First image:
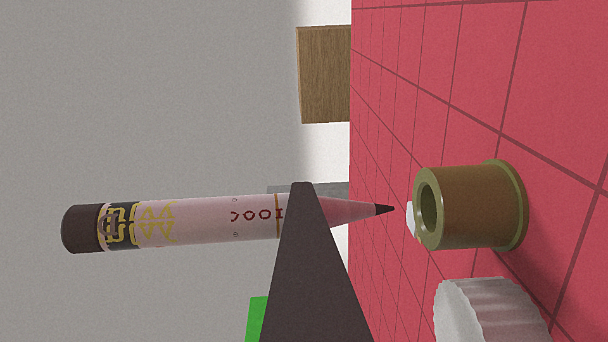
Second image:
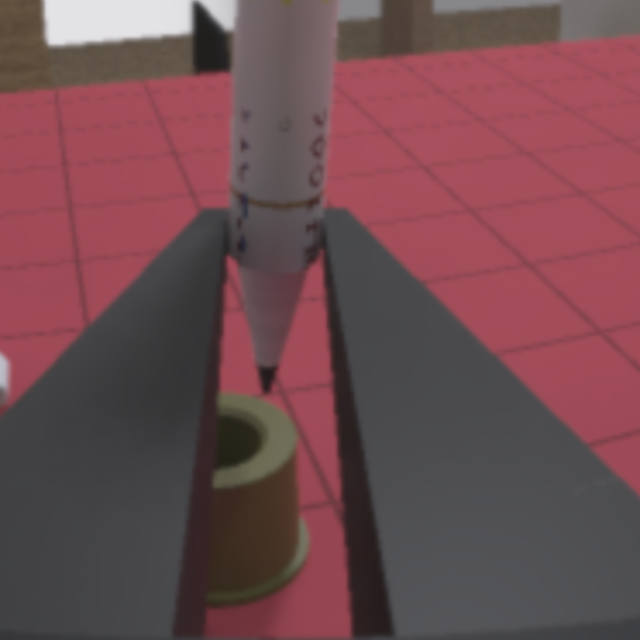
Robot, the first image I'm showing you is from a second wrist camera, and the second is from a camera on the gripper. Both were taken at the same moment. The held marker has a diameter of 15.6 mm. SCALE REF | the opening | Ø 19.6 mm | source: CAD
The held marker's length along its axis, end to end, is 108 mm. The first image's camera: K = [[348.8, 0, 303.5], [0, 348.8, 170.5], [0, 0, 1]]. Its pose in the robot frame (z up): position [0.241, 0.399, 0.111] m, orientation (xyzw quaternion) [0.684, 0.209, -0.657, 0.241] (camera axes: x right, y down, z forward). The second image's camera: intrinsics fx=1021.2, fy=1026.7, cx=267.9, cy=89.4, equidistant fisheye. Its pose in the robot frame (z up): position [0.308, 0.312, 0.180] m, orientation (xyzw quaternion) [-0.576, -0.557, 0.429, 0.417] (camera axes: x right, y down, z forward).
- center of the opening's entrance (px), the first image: (425, 208)
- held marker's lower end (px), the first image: (393, 208)
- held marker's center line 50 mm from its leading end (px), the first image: (254, 217)
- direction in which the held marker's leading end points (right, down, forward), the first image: [0.99, -0.05, 0.13]
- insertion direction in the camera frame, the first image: [1.00, -0.06, 0.02]
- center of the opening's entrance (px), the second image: (212, 436)
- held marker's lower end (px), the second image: (266, 391)
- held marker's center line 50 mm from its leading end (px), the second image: (279, 141)
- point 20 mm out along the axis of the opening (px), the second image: (207, 351)
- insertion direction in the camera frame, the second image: [0.03, 0.96, 0.28]
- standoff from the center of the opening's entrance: 17.2 mm
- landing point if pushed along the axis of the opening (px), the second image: (268, 465)
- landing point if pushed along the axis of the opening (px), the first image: (440, 205)
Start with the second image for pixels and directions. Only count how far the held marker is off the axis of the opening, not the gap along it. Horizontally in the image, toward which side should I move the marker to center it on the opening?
The left.
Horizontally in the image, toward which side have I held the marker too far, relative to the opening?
The right.
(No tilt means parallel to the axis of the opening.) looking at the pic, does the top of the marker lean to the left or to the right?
right
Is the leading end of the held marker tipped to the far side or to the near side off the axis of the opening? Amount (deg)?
far side, 5°
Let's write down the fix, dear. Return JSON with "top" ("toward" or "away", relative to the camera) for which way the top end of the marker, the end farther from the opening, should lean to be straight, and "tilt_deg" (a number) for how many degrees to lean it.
{"top": "away", "tilt_deg": 5}
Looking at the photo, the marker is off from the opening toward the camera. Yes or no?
Yes
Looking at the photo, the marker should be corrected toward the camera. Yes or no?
No
